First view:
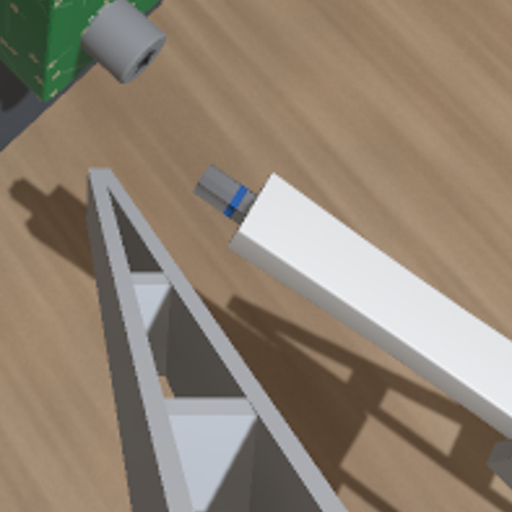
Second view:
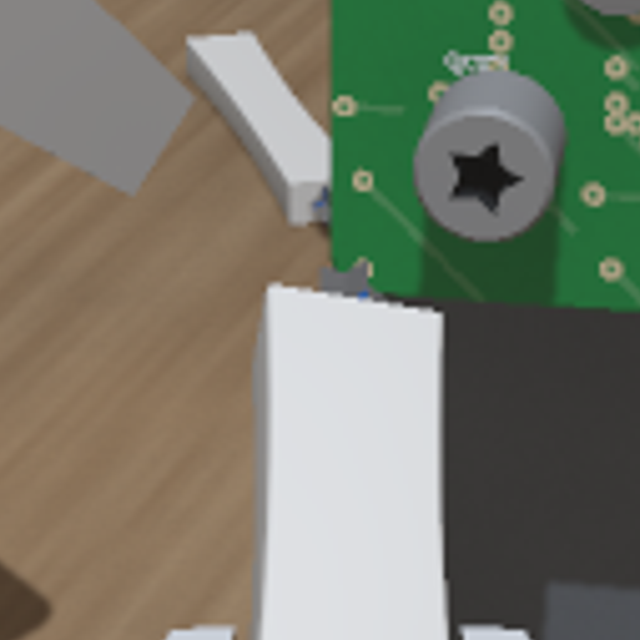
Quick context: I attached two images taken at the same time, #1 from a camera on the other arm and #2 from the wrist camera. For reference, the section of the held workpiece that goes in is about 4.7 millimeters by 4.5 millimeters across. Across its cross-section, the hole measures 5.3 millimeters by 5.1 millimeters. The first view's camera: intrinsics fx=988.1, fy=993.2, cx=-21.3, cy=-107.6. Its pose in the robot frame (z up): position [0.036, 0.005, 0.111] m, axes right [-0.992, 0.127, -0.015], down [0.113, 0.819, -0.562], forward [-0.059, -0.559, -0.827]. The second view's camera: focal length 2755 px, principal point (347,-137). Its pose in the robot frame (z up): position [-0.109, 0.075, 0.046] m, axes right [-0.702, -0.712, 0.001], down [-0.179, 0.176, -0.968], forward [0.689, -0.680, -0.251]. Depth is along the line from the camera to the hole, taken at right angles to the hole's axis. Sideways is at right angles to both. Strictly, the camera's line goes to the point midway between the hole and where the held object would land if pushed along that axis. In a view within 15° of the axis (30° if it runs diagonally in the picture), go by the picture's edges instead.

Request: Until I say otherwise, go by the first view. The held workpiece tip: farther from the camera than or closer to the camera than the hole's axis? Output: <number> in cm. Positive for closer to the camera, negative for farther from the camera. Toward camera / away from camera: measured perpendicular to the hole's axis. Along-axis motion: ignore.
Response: 0.1
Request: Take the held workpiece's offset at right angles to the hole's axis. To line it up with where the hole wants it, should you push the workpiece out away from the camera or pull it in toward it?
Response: Push out
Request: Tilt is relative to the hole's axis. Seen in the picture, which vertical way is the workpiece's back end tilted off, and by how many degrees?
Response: Up, 9°
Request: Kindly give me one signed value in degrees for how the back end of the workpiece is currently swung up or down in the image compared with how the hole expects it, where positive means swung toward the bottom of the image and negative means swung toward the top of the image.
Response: -9°
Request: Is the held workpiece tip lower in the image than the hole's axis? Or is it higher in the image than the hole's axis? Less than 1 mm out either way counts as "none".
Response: lower
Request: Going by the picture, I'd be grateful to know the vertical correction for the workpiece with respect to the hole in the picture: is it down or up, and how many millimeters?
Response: Up, 6 mm
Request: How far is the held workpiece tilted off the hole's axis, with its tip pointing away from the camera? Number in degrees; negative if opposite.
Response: -4
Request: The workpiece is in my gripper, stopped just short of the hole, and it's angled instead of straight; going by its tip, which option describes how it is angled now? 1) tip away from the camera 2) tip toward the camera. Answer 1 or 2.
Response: 2
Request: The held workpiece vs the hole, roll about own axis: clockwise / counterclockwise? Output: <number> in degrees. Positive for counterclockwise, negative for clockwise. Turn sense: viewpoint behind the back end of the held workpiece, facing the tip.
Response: -10
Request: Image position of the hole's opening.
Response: (145,60)
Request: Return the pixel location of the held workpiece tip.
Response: (202,176)
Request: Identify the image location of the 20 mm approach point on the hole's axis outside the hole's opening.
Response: (256,161)
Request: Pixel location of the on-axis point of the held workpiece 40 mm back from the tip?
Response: (489,375)
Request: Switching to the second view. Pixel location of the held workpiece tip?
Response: (347,291)
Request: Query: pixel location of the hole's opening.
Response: (482,177)
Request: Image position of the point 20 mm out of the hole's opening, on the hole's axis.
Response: (440,297)
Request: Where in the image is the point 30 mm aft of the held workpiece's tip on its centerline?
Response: (347,535)
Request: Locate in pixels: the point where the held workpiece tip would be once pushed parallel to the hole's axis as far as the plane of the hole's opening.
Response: (388,196)
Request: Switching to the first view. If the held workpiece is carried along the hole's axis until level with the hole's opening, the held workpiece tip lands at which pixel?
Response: (113,93)
